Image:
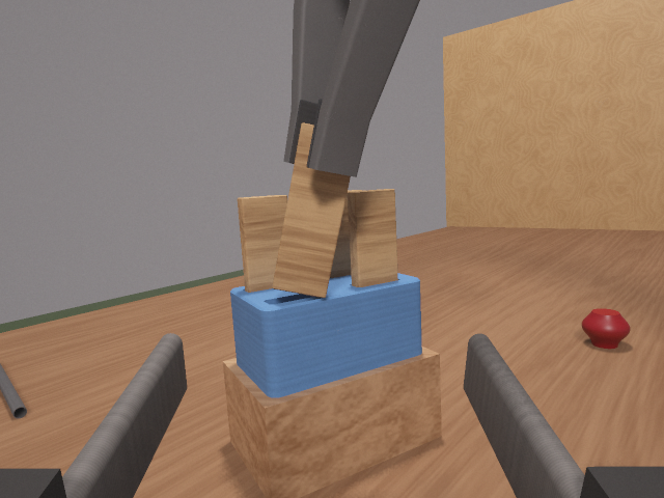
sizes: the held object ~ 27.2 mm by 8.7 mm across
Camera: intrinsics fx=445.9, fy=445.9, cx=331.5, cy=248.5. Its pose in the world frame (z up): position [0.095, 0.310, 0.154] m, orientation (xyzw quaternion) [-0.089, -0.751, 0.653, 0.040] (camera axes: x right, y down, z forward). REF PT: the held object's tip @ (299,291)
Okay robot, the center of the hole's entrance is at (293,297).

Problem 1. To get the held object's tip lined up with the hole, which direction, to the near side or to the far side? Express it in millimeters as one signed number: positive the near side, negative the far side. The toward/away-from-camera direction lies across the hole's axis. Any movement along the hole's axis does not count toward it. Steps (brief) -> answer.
Tip at (299,291), hole at (293,297)
Gap along the axis ≈ 4.2 mm
Pushed straight in, it lands at (299,299)
Its miss has a component of 2.1 px to the near side
Scale that way ≈ 0.49 px/mm
Offset = 2.1 / 0.49 = 4.3 mm
Final answer: -4.3
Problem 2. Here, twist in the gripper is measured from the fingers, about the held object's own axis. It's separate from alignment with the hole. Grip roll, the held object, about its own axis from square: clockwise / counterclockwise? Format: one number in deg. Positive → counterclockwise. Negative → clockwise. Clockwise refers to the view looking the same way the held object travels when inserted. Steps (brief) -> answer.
Across its tip, its midline runs from (273,286) to (324,295)
Square in the fingers, that would run from (275,290) to (321,291)
So it's rolled about 27° clockwise
Final answer: -27
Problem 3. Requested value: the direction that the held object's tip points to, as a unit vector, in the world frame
[0.24, -0.10, -0.97]
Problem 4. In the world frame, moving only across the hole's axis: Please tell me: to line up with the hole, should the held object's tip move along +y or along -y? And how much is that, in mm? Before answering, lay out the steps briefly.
Move right ≈ -3.2 mm, along [-1.00, 0.09, 0.00]
Move to the far side ≈ 4.3 mm, along [-0.09, -1.00, 0.00]
y: -3.2 × 0.09 + 4.3 × -1.0 = -4.6 mm
Final answer: -y, 4.6 mm
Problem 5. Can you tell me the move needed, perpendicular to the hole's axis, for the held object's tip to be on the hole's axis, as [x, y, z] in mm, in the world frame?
[2.7, -4.6, 0.0]
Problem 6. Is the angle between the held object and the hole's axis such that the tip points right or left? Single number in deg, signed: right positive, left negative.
-14
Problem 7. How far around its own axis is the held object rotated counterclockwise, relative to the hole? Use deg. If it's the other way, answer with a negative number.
-27
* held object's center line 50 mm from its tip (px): (317,193)
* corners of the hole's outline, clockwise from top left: (262,300), (313,291), (323,294), (270,305)
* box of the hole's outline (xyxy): [262, 291, 323, 305]
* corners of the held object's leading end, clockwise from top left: (274,284), (324,293), (324,298), (272,289)
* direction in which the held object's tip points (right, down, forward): [-0.20, 0.96, 0.19]
